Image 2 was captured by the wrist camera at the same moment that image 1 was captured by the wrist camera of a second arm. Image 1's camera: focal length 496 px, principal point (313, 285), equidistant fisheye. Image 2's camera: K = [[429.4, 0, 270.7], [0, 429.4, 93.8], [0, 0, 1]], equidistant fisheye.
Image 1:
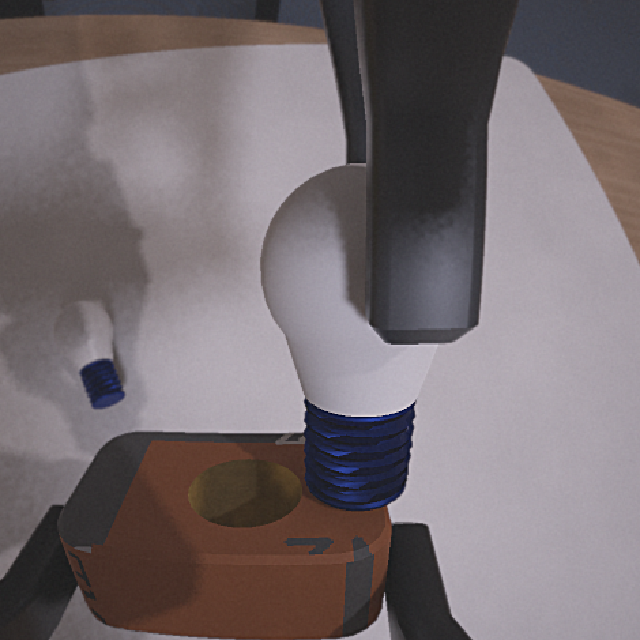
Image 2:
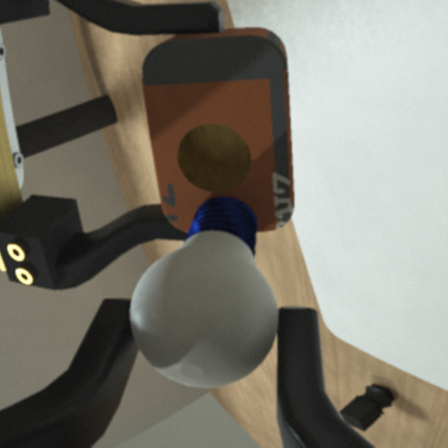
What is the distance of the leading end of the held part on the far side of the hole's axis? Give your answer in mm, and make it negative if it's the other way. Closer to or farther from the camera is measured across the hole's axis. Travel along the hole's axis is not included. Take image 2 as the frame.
13.5
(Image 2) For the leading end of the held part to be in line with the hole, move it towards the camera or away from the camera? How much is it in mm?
13.5 mm towards
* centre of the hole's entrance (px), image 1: (245, 490)
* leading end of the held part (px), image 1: (356, 481)
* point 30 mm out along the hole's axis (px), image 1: (229, 265)
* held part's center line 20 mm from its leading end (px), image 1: (362, 342)
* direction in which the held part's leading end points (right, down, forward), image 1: [0.00, 0.97, 0.25]
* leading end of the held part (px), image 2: (225, 222)
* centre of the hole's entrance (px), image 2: (213, 159)
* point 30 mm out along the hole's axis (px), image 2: (182, 243)
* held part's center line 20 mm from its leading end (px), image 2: (212, 281)
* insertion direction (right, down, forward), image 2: [0.02, -0.25, 0.97]
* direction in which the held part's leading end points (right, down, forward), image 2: [0.03, -0.26, 0.97]
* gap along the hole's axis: 0.5 mm
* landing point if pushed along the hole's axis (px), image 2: (226, 221)
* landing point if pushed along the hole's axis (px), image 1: (356, 483)
